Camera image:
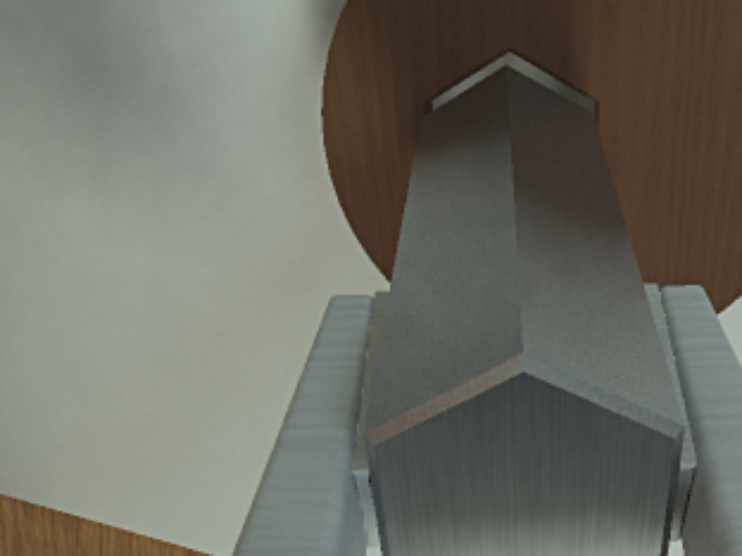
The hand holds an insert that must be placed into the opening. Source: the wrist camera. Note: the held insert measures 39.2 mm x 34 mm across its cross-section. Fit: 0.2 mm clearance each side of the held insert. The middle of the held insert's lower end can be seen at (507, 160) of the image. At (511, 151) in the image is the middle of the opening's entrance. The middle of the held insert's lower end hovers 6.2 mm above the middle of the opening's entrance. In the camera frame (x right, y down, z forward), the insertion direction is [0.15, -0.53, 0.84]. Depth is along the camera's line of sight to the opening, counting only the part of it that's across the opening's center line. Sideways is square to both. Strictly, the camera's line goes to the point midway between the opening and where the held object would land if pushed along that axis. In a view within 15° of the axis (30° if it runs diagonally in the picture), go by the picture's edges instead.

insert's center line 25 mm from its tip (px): (510, 212)
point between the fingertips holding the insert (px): (516, 326)
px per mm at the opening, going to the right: 4.7
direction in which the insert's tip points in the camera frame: [0.00, -0.59, 0.81]
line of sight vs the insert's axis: 22°
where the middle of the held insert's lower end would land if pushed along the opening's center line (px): (511, 151)
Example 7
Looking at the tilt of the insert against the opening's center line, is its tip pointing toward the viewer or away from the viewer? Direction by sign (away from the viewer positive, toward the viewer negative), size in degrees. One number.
-1
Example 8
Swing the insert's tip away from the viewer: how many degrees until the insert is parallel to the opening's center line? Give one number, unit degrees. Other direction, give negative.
1
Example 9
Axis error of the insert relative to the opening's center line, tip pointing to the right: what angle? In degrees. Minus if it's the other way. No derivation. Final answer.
-9
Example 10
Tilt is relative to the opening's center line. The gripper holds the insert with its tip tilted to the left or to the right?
The tip is tilted to the left.
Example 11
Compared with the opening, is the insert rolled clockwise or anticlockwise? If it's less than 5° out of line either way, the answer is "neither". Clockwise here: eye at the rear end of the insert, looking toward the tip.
neither
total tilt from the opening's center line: 9°
